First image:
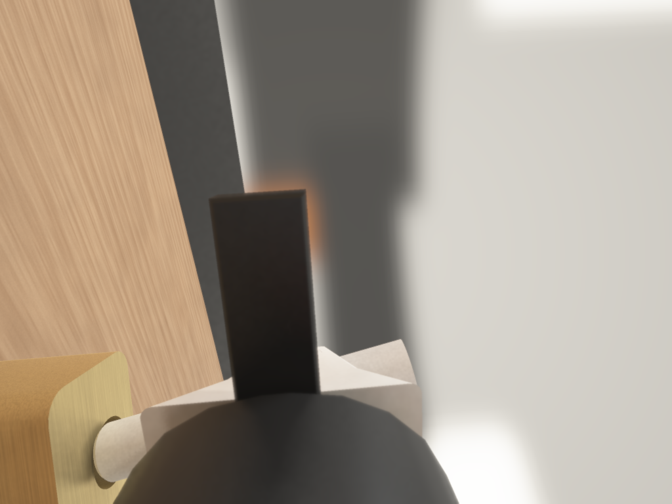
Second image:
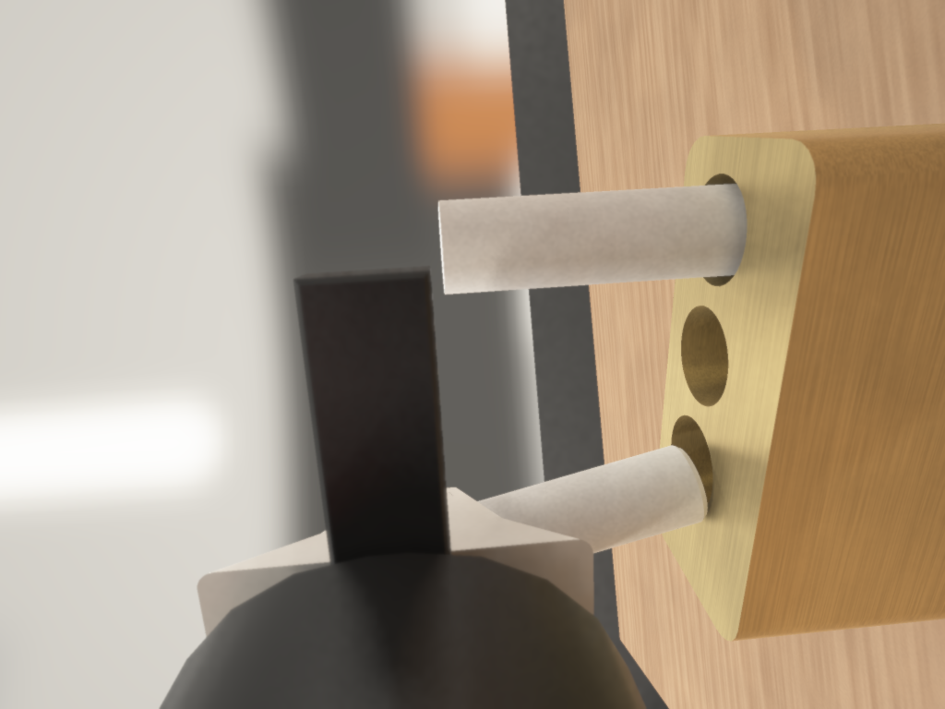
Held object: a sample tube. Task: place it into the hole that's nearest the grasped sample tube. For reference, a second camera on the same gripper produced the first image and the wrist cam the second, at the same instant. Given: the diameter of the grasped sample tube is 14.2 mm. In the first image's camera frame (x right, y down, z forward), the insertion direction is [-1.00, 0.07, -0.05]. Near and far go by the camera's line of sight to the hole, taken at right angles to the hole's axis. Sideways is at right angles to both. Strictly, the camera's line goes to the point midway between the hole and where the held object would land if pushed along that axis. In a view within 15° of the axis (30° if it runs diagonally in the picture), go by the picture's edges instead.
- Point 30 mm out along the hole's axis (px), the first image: (226, 440)

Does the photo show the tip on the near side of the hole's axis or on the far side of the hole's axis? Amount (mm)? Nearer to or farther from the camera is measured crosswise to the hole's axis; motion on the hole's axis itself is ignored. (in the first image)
Near side, 4 mm

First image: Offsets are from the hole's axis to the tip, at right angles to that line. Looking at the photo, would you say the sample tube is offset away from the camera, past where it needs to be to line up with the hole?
No
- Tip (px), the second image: (689, 481)
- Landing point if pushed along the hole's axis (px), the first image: (103, 452)
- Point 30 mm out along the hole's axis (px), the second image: (531, 475)
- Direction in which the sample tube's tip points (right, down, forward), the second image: [0.96, -0.28, 0.01]

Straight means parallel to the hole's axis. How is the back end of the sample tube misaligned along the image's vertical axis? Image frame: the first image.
Tilted up

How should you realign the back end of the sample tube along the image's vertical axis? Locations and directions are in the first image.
Tilt it down
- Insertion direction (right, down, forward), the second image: [1.00, -0.07, 0.06]
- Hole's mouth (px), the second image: (690, 461)
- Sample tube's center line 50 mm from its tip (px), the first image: (298, 398)
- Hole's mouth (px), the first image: (111, 451)

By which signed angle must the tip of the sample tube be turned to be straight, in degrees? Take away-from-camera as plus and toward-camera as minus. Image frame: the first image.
-8°

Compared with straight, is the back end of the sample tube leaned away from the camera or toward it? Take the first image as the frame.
Toward the camera
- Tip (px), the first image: (109, 452)
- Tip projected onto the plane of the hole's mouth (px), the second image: (697, 481)
